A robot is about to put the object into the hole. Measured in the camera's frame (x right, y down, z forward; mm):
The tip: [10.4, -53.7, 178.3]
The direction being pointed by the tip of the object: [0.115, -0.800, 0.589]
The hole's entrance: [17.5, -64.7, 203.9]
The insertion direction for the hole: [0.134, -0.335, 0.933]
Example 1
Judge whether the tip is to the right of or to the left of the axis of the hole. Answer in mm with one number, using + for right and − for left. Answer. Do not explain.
-3.3
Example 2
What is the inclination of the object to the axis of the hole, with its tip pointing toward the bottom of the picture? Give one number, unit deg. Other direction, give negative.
-34
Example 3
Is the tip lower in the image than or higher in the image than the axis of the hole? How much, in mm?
1.7 mm lower
